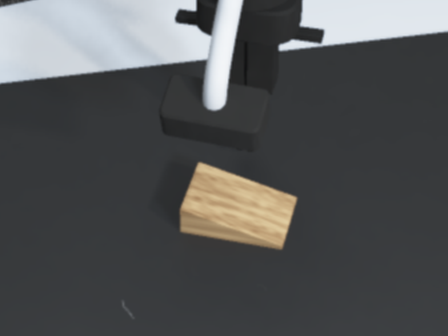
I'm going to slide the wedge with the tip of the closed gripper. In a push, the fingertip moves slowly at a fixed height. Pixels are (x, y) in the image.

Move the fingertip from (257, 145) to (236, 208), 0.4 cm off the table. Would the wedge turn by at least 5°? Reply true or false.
true
